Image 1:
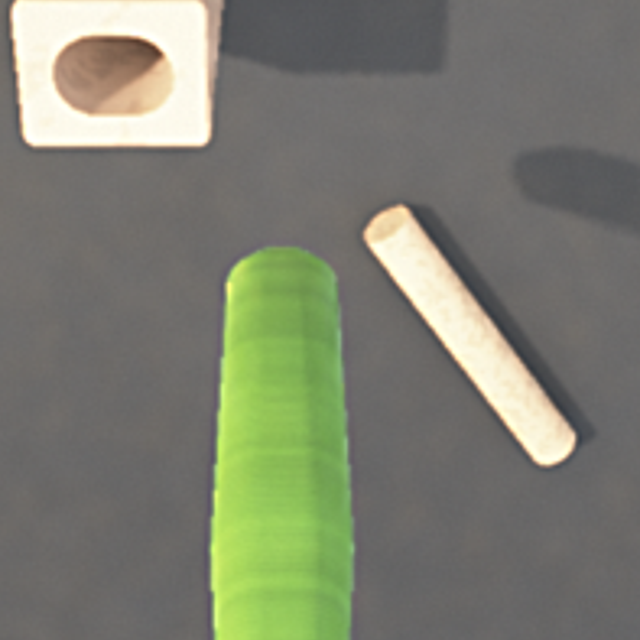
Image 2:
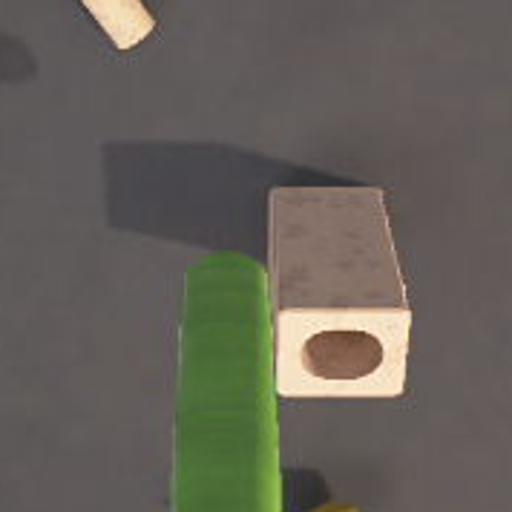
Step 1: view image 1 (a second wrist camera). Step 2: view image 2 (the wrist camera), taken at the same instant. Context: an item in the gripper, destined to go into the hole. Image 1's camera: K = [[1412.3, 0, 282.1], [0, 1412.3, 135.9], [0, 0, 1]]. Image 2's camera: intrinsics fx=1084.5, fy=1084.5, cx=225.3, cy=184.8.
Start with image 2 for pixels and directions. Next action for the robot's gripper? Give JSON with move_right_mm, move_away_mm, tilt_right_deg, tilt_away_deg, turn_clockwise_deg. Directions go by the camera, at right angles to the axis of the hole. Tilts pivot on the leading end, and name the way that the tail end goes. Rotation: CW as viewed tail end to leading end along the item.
{"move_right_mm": 16.0, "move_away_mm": 21.9, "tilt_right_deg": 0, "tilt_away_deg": 0, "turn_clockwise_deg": 0}

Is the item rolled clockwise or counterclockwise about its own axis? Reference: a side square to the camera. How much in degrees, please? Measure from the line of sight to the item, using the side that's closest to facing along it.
0°
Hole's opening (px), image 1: [113, 76]
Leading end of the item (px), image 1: [282, 266]
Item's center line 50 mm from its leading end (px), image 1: [282, 622]
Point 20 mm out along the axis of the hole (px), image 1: [90, 170]
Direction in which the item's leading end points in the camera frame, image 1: [0.00, -0.47, 0.88]
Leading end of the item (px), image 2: [225, 266]
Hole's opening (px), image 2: [341, 355]
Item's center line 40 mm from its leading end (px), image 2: [225, 475]
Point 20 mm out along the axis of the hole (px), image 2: [355, 447]
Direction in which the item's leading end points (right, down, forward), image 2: [0.00, -0.50, 0.86]
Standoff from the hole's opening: 0.005 m
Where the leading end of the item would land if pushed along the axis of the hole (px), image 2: [225, 244]
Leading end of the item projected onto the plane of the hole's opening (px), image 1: [282, 239]

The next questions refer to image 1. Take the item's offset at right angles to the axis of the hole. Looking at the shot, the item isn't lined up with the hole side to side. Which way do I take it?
Left

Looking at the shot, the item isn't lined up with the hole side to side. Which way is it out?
Right
